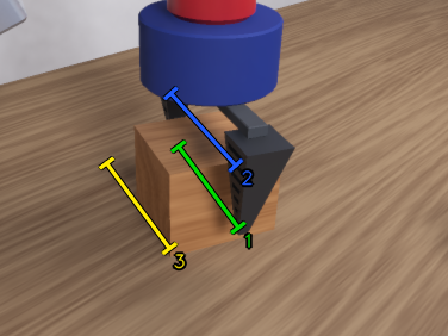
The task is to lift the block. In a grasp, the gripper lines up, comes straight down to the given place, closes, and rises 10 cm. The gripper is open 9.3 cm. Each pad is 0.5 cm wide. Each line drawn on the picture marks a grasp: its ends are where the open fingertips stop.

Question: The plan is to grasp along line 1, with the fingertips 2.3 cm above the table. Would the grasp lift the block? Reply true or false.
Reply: true
